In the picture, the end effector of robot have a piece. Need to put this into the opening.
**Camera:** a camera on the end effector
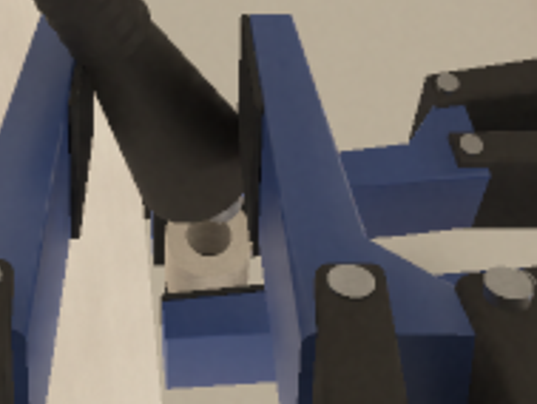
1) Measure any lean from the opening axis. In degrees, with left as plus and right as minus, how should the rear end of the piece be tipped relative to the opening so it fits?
-21°

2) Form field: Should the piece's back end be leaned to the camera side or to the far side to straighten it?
The back end should be leaned 3° to the far side.
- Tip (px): (223, 204)
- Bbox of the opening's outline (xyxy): [186, 214, 231, 256]
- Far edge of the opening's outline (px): (210, 214)
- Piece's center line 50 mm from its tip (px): (112, 35)
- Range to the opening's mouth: 19.8 cm
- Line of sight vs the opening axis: 29 degrees
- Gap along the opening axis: 12.6 mm
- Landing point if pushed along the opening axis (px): (220, 241)
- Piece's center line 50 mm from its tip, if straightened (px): (238, 17)
